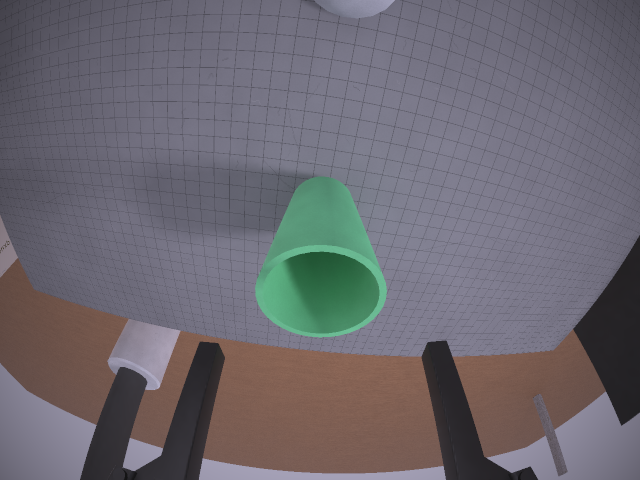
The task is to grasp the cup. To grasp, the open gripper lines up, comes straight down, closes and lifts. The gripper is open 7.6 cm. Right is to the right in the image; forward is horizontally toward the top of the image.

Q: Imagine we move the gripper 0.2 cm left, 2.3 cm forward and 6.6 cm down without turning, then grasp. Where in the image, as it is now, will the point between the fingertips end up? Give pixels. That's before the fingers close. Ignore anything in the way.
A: (318, 207)

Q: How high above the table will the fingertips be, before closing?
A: 6.6 cm

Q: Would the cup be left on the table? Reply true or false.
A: true
